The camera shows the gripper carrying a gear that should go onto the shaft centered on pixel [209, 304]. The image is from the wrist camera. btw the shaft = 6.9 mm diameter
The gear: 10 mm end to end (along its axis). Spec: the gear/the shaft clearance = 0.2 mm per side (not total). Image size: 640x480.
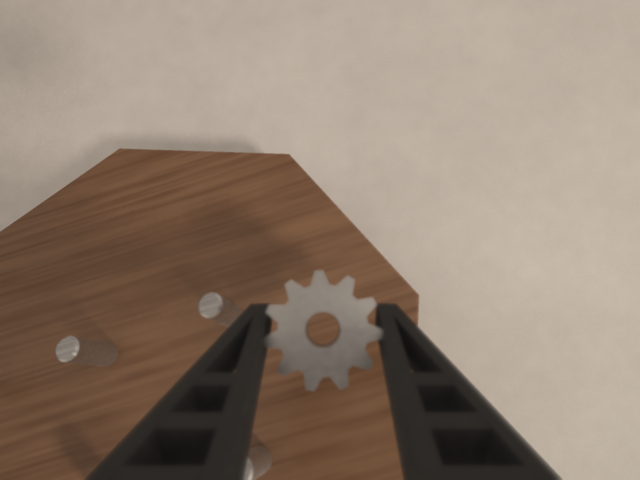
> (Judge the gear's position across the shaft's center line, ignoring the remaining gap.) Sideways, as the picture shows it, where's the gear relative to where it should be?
Too far right

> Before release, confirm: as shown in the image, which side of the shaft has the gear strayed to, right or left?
Right

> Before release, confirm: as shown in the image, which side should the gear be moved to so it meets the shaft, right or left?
Left

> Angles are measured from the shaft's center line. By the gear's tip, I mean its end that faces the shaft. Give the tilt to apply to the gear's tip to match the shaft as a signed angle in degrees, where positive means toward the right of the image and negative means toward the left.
+7°

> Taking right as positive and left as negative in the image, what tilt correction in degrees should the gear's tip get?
7°

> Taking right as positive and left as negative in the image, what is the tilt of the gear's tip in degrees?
-7°

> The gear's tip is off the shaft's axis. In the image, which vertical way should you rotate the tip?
Down

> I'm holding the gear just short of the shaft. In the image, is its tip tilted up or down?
Up

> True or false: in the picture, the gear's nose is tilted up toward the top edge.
True

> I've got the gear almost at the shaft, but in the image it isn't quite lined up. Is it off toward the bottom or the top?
bottom
